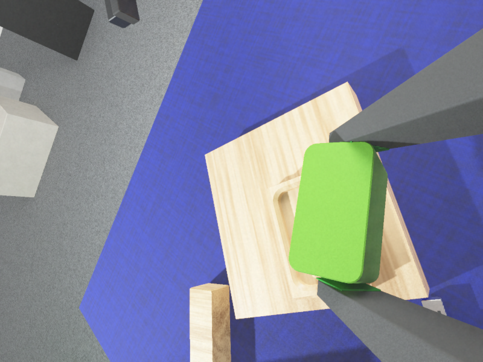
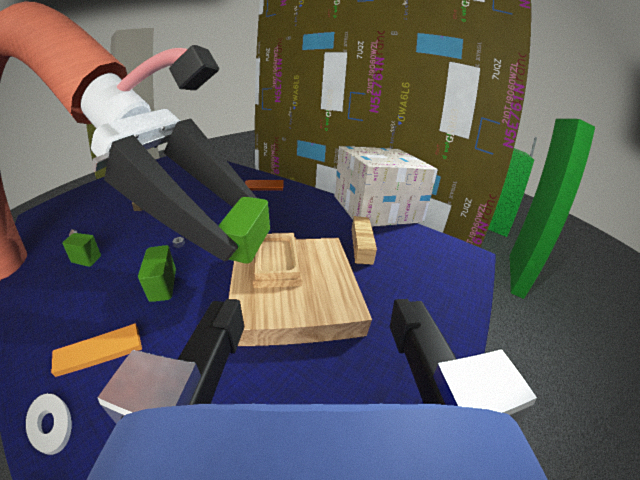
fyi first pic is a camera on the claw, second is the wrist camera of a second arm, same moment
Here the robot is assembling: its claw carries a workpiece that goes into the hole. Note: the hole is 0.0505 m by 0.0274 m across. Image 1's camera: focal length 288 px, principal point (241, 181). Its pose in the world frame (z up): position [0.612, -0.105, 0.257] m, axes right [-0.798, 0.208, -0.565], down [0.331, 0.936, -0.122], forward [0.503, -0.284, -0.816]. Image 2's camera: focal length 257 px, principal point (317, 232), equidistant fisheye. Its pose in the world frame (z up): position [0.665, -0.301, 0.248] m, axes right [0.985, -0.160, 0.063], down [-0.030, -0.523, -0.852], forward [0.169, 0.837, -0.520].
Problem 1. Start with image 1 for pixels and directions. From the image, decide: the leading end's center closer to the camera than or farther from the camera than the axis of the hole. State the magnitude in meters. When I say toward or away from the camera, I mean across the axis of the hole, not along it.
0.0238 m closer
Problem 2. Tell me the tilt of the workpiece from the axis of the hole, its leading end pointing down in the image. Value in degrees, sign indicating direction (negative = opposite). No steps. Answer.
9
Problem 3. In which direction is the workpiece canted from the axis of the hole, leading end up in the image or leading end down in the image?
down
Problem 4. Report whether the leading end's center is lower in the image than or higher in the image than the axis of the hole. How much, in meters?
0.0052 m higher
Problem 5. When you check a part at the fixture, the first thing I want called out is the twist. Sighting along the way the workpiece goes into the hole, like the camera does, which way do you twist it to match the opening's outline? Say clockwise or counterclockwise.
counterclockwise
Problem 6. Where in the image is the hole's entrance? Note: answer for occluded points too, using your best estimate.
(309, 232)
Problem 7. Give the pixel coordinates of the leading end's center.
(351, 220)
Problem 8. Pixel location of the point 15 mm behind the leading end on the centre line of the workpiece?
(341, 213)
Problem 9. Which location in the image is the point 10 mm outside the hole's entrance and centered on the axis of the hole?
(301, 233)
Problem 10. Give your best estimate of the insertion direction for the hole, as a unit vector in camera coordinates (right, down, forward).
[0.56, 0.12, 0.82]
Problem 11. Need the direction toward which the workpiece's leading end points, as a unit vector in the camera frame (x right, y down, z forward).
[0.56, 0.28, 0.78]
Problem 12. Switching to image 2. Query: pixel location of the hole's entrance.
(276, 251)
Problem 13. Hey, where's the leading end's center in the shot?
(247, 241)
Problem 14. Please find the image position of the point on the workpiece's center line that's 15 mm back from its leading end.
(245, 228)
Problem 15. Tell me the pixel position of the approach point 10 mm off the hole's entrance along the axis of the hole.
(275, 241)
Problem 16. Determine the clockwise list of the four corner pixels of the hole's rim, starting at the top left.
(261, 236), (289, 235), (294, 268), (260, 270)
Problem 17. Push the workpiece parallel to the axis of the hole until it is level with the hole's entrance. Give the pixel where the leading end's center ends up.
(248, 251)
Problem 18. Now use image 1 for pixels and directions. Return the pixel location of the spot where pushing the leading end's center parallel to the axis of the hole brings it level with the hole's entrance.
(357, 220)
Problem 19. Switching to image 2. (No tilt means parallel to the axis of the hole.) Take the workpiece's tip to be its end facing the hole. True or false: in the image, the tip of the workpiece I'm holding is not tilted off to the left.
True
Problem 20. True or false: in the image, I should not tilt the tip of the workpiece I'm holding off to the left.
False
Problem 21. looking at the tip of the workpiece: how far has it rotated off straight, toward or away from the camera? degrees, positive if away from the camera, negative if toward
+9°
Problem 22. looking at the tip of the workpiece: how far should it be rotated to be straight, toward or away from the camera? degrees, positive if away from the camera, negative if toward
-9°
